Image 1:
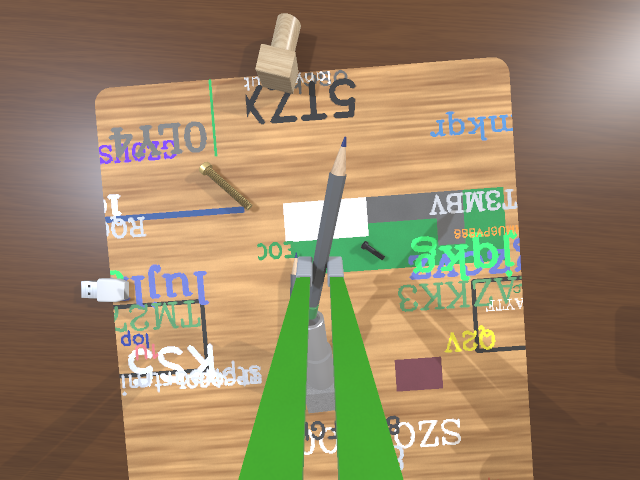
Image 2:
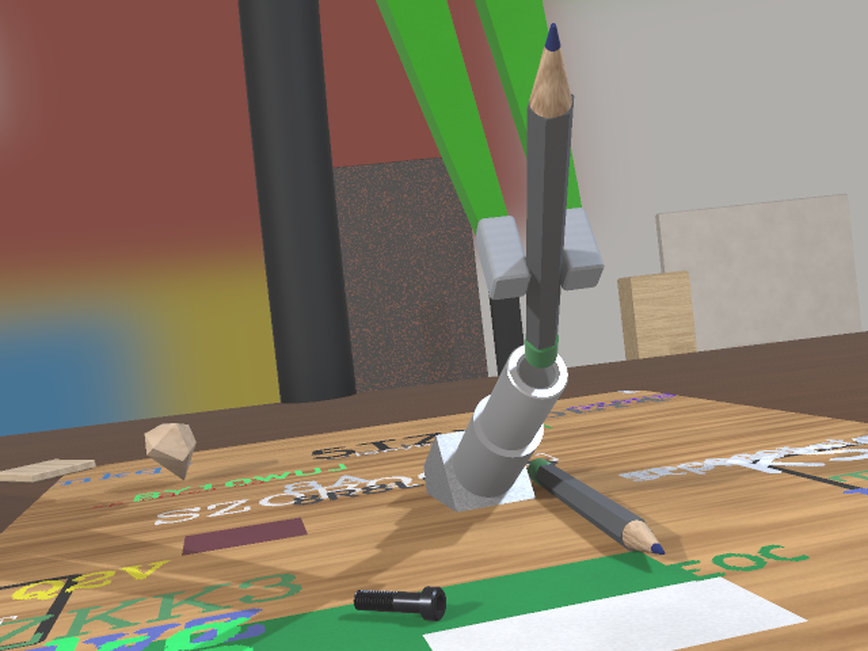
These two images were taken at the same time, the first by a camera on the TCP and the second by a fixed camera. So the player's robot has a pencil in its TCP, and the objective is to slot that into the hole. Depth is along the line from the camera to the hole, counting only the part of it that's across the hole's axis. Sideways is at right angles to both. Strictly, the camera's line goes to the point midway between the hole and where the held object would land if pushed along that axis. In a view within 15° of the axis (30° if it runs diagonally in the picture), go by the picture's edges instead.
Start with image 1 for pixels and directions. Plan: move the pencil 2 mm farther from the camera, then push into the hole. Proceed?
No. Tilt the pencil's rear end 15° left, pivoting on its leading end. Then make that move, and slide it straight in.
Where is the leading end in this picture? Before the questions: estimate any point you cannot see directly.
[309, 315]
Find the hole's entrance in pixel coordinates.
[310, 318]
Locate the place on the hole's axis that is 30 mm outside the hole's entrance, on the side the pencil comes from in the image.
[303, 279]
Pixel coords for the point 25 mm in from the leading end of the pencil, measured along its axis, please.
[316, 282]
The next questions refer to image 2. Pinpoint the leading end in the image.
[541, 355]
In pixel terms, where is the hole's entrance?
[538, 370]
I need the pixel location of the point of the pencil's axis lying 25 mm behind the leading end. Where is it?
[543, 302]
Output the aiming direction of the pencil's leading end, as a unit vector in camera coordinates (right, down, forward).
[0.08, 0.49, 0.87]
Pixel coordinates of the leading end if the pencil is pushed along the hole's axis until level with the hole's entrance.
[536, 364]
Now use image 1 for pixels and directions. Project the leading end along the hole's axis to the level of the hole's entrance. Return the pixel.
[310, 320]
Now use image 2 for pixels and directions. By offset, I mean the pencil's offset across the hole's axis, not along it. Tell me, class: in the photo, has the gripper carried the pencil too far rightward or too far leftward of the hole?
It has carried it too far leftward.
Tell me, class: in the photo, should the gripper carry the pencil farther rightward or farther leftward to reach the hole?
It should carry it farther rightward.
